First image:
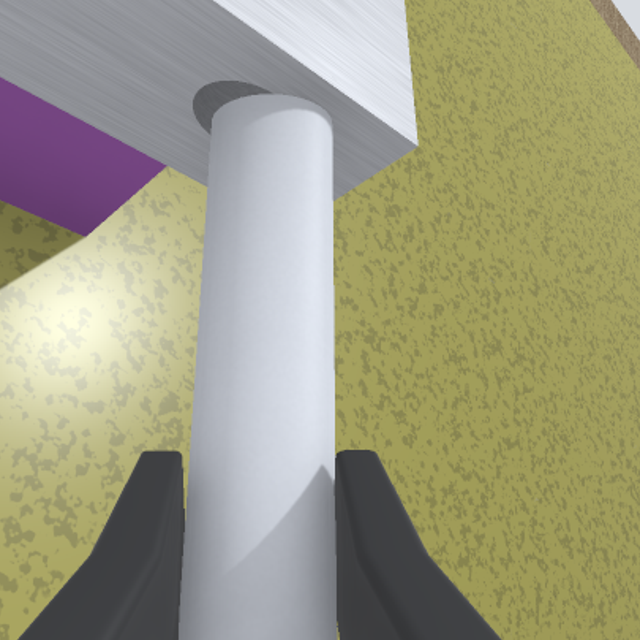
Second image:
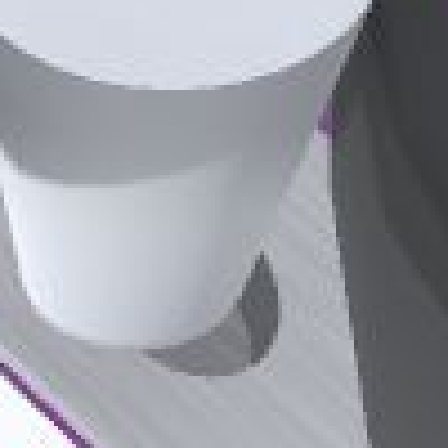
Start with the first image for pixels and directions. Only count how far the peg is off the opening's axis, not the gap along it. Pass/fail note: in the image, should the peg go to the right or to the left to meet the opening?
To the left

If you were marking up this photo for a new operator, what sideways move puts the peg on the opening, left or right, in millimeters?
Left, 3.8 mm

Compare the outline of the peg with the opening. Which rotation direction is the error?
Counterclockwise

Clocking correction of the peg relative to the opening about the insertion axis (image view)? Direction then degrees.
CW 40.8 deg

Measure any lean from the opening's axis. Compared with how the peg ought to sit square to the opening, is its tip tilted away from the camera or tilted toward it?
Toward it
